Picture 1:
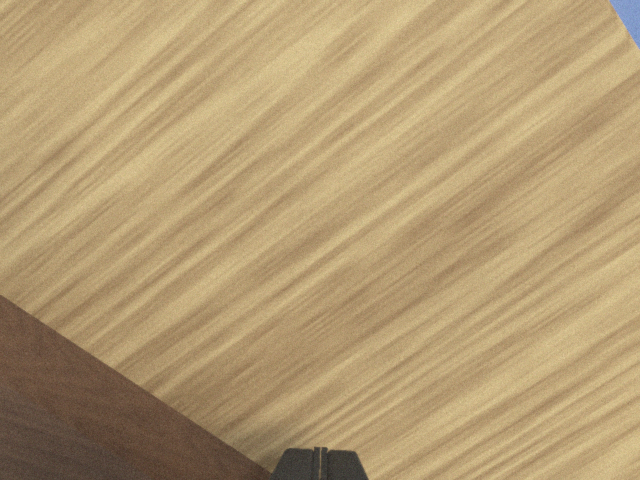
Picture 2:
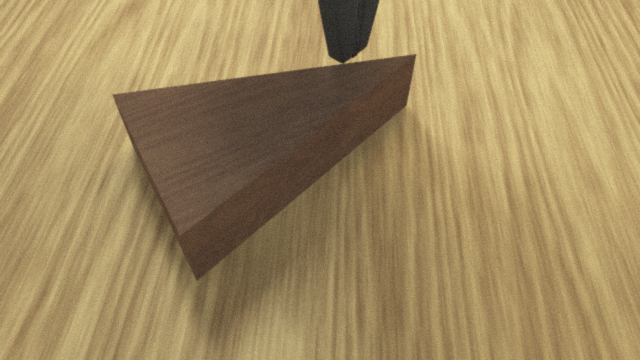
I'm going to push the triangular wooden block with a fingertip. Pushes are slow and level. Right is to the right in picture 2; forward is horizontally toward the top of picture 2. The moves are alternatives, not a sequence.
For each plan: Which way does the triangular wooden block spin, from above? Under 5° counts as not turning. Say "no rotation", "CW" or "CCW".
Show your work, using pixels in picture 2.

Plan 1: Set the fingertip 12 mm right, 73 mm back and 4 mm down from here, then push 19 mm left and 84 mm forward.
Center of mass: [249, 144]
Path: [387, 191] to [330, 46]
Looking along the push, its line passes 44 mm right of the center of mass.
Pushing on the right turns it counterclockwise.
Answer: CCW

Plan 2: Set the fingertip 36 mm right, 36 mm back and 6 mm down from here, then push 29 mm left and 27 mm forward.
Center of mass: [249, 144]
Path: [440, 121] to [363, 77]
Looking along the push, its line passes 63 mm right of the center of mass.
Pushing on the right turns it counterclockwise.
Answer: CCW

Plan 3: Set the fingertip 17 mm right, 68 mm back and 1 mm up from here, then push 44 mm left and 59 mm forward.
Center of mass: [249, 144]
Path: [403, 171] to [283, 63]
Looking along the push, its line passes 35 mm right of the center of mass.
Pushing on the right turns it counterclockwise.
Answer: CCW

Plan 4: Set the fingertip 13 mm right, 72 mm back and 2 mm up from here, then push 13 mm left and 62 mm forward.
Center of mass: [249, 144]
Path: [393, 177] to [350, 63]
Looking along the push, its line passes 46 mm right of the center of mass.
Pushing on the right turns it counterclockwise.
Answer: CCW

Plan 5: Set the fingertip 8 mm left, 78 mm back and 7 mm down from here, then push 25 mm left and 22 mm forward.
Center of mass: [249, 144]
Path: [331, 209] to [265, 160]
Looking along the push, its line passes 1 mm right of the center of mass.
That leaves almost no lever to turn it.
Answer: no rotation
